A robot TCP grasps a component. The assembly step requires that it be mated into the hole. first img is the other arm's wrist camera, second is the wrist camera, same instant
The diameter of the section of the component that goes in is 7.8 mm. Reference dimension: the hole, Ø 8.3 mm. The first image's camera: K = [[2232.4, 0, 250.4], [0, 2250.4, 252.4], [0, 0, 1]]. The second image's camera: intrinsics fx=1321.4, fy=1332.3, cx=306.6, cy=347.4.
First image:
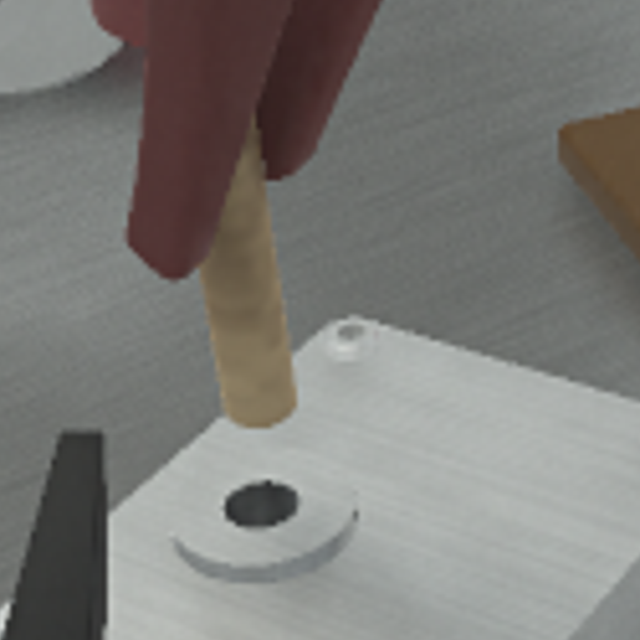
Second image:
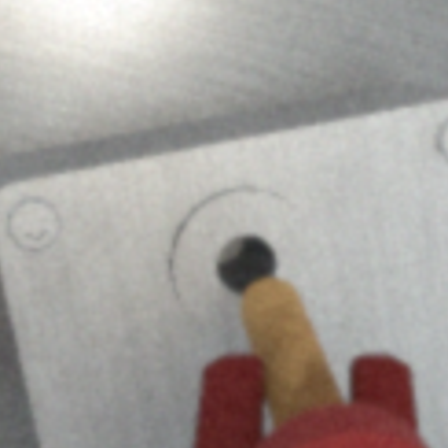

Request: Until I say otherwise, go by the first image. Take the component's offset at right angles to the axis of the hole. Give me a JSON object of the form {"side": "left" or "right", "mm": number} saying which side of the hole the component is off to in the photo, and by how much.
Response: {"side": "right", "mm": 1.4}

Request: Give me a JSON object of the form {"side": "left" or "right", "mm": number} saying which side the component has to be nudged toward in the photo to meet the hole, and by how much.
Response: {"side": "left", "mm": 1.4}

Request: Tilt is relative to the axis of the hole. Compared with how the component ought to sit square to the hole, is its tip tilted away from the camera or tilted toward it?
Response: Away from the camera

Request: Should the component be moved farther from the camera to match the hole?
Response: Yes

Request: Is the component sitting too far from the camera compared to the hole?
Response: No

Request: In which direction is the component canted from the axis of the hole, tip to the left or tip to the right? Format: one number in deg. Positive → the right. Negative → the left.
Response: 1
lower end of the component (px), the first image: [260, 402]
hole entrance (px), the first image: [261, 504]
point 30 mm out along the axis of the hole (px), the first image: [227, 268]
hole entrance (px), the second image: [247, 265]
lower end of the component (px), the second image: [270, 307]
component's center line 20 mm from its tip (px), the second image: [292, 368]
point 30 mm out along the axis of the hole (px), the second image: [302, 320]
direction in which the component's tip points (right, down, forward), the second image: [-0.15, -0.36, 0.92]
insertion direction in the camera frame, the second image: [-0.25, -0.26, 0.93]
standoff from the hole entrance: 14.4 mm
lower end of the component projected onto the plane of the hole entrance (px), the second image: [246, 282]
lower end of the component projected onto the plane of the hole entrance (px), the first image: [275, 513]

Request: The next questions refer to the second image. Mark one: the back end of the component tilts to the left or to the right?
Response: left
